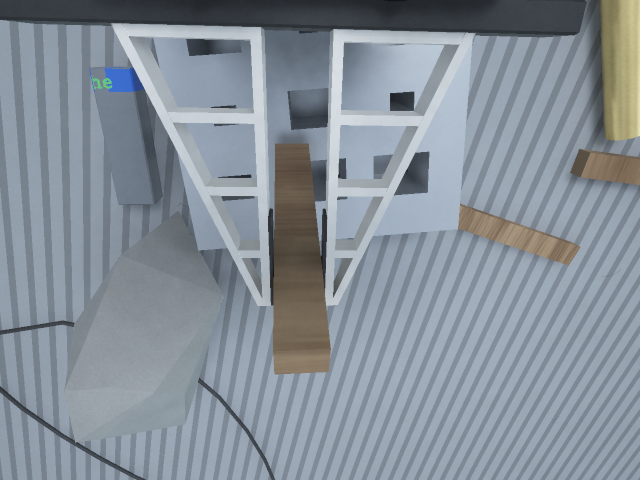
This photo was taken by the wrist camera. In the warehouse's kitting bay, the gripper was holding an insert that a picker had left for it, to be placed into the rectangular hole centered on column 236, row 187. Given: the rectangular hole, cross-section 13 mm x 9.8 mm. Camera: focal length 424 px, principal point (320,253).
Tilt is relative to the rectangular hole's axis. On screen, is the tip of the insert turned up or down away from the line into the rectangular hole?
up
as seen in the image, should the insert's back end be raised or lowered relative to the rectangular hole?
it should be raised.
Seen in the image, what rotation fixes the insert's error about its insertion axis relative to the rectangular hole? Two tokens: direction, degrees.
anticlockwise 5.1
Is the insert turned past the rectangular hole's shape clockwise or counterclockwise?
clockwise
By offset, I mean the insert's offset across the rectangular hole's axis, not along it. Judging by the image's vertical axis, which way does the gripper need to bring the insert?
Down
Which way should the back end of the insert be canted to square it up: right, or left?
It should be canted left.
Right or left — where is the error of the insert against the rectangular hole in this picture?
Right
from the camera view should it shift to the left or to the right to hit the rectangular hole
to the left
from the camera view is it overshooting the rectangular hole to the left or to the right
to the right
